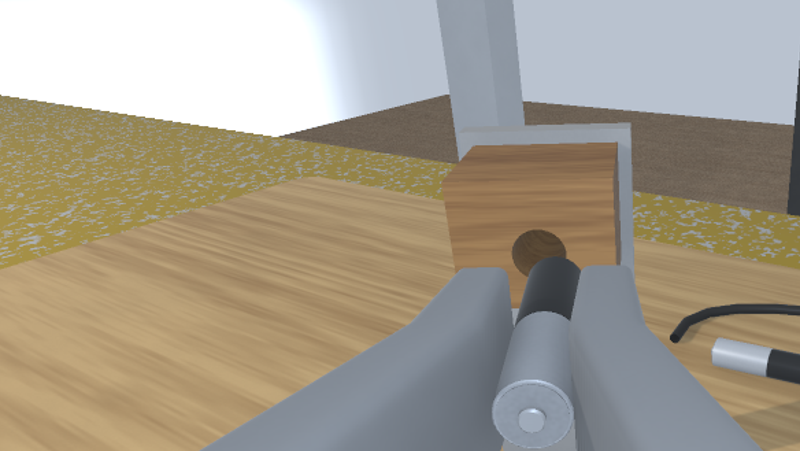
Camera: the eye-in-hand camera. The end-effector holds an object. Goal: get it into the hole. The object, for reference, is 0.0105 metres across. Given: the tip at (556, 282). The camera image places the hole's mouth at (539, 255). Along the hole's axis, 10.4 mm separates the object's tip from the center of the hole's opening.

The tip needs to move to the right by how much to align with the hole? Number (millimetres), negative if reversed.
-4.6
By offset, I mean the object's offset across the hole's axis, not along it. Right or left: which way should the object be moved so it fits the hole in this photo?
left
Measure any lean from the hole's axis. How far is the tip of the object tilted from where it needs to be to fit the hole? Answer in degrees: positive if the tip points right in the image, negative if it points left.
-2°
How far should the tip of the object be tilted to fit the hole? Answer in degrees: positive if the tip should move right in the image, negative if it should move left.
+2°
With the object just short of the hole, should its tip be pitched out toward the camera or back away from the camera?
Out toward the camera
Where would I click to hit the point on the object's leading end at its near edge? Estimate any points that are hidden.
(563, 258)
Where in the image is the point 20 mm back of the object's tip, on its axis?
(547, 331)
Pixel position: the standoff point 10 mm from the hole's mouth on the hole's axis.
(532, 276)
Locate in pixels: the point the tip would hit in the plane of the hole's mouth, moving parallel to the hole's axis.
(562, 259)
